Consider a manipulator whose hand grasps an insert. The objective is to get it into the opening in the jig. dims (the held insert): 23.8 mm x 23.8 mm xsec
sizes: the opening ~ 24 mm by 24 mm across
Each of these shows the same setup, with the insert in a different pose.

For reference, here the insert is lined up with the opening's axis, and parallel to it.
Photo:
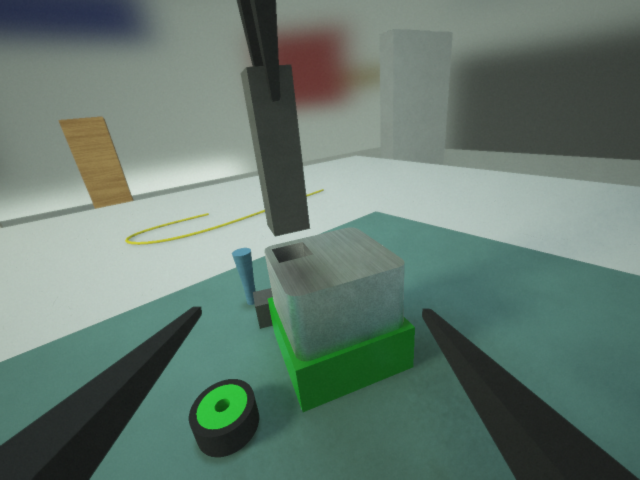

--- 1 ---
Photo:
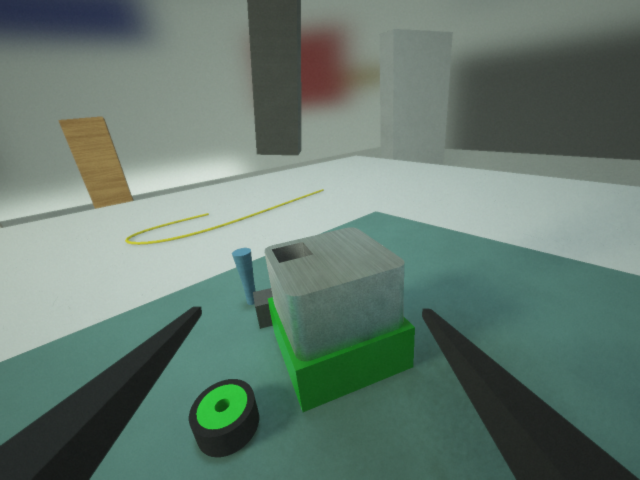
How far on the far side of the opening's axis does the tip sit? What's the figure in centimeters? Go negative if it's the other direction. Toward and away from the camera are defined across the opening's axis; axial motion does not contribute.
-0.11

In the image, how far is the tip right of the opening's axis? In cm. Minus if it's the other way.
0.20

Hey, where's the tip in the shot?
(280, 152)

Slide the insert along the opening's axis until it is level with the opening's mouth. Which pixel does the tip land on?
(294, 252)

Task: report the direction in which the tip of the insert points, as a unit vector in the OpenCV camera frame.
[-0.02, 0.92, 0.40]

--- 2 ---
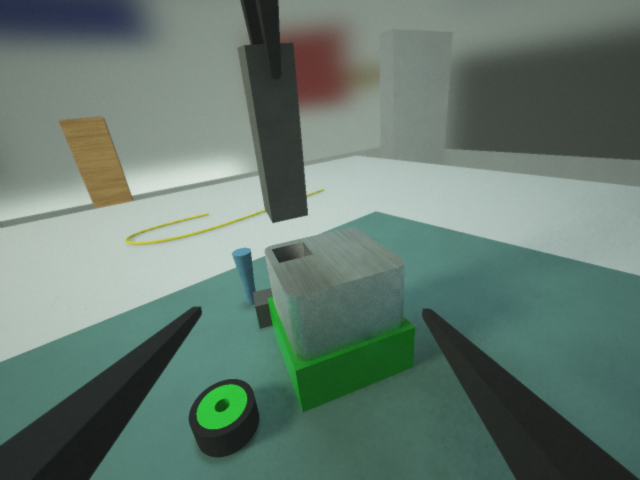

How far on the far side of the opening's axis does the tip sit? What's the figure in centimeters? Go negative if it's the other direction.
0.19

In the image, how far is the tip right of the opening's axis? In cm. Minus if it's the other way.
-0.01

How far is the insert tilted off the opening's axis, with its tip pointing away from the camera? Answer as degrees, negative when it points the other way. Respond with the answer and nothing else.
8

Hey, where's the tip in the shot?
(285, 212)

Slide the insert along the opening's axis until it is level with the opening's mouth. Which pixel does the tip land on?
(291, 250)

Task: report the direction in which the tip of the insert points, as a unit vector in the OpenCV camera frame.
[0.06, 0.85, 0.52]

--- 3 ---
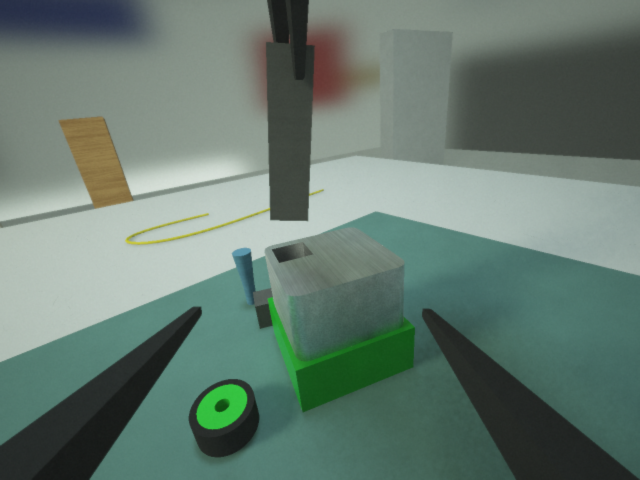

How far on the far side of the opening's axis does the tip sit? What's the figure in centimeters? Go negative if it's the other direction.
-0.09

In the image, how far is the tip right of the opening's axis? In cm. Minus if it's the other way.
0.22

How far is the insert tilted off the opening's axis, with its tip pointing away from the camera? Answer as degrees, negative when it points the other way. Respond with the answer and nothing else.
3

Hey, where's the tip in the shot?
(289, 214)

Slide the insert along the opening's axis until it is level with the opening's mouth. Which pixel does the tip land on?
(294, 251)

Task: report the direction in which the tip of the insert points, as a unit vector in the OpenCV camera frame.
[-0.05, 0.90, 0.44]

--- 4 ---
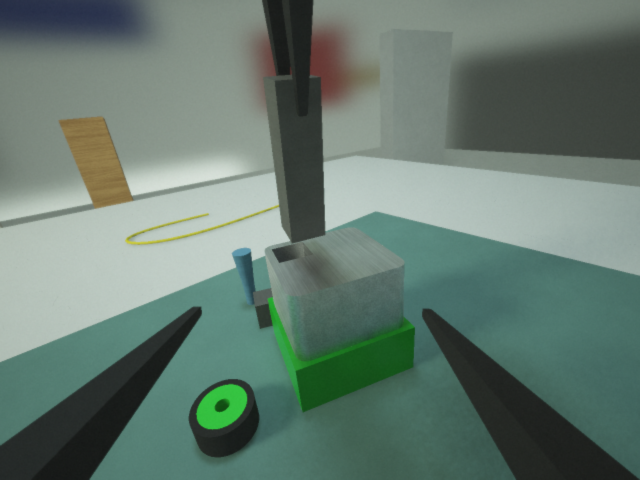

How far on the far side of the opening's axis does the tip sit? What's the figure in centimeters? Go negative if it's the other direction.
0.19

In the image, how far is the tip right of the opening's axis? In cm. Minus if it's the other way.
0.97

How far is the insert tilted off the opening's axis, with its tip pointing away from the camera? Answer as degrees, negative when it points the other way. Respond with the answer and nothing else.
10

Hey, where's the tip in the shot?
(303, 230)

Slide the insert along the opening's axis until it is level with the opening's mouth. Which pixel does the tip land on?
(305, 248)

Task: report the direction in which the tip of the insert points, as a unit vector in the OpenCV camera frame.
[0.04, 0.83, 0.55]

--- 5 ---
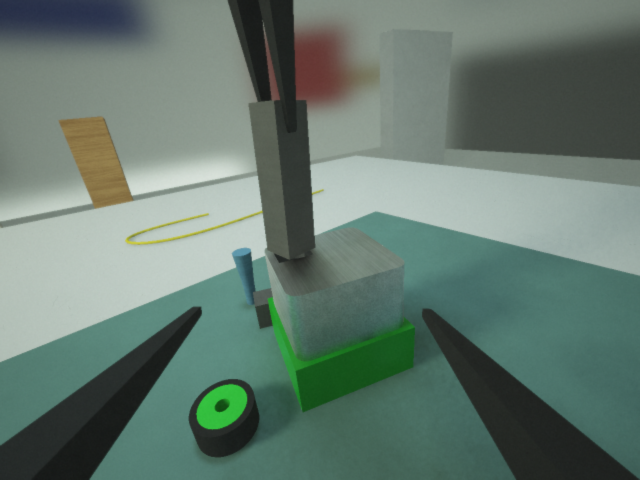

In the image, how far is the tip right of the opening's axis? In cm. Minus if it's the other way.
0.01

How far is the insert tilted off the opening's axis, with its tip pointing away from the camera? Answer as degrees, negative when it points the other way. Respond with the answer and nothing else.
-1

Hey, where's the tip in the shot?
(291, 249)

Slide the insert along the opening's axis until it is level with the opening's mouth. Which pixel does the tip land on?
(291, 251)

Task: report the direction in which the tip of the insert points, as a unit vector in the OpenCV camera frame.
[0.05, 0.92, 0.39]

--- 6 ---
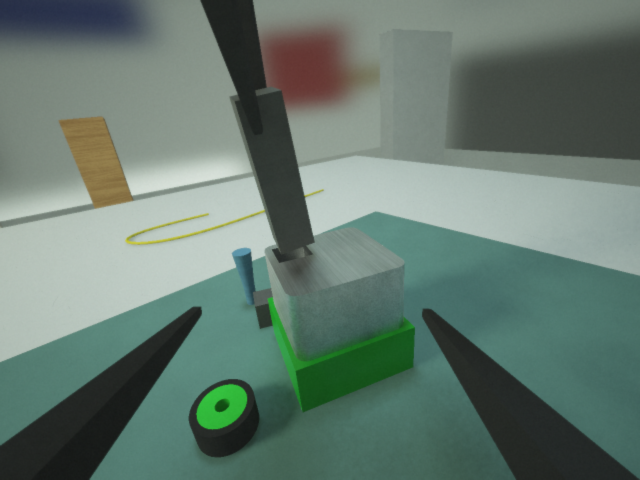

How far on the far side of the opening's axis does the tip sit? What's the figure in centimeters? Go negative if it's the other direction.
0.11

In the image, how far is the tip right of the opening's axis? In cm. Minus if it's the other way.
0.22

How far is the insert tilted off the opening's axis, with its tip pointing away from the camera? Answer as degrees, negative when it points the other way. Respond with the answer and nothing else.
10

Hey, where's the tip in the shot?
(293, 239)

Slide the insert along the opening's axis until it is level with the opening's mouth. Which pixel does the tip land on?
(294, 250)

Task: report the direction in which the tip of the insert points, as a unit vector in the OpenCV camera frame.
[0.17, 0.81, 0.56]

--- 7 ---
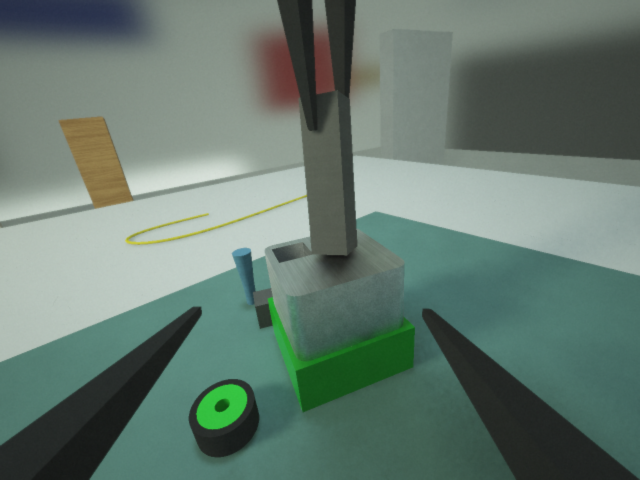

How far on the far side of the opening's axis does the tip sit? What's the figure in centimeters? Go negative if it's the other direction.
-1.21

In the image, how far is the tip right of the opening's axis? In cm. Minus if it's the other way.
2.96

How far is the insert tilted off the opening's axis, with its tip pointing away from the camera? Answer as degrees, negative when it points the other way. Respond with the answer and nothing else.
-12

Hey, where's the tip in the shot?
(335, 250)

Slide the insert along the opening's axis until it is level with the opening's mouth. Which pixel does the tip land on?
(335, 254)

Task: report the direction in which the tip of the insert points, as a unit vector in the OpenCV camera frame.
[0.08, 0.98, 0.20]
